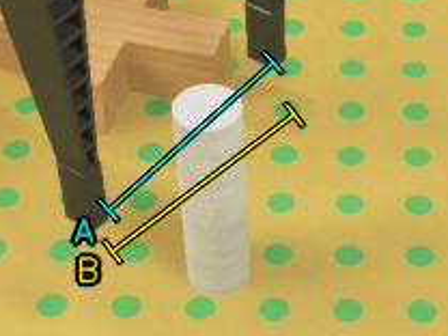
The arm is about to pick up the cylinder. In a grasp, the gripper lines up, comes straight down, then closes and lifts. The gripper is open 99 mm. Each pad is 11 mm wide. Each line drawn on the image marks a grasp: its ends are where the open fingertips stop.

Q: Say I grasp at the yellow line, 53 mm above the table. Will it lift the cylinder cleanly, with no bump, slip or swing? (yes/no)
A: yes
